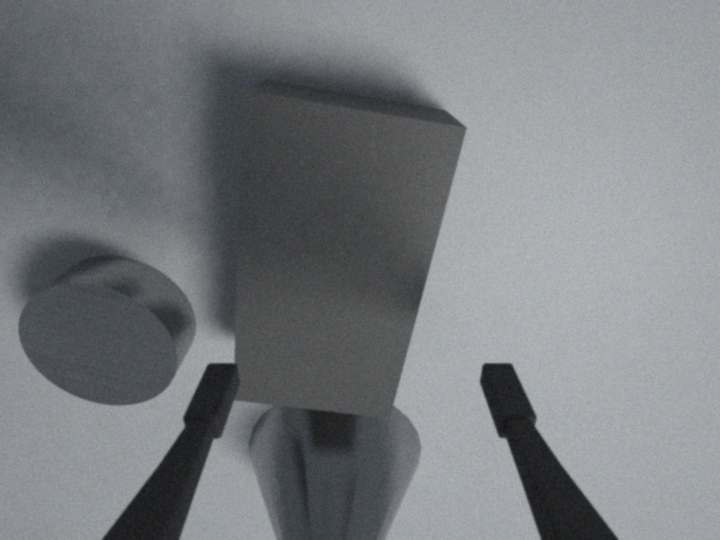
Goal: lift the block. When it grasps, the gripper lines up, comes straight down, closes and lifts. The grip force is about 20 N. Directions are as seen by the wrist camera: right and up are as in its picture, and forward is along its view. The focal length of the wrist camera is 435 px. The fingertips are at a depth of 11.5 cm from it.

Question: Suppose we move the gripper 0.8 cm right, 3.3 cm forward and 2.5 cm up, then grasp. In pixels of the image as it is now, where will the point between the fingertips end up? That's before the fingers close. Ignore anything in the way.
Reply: (382, 276)

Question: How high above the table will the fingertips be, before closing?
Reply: 1.1 cm

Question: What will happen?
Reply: A finger hits the block on the way in.

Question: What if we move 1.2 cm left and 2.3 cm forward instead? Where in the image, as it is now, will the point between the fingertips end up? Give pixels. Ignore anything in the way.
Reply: (321, 355)

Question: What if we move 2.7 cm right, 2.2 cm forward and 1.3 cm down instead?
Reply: (446, 397)

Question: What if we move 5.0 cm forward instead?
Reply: (359, 341)

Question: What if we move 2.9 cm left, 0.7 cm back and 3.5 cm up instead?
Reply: (243, 240)

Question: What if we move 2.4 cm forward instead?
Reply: (360, 355)

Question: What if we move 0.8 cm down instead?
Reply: (359, 403)

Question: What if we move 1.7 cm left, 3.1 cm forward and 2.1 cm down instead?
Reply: (308, 414)

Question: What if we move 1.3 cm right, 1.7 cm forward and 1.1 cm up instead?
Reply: (403, 322)
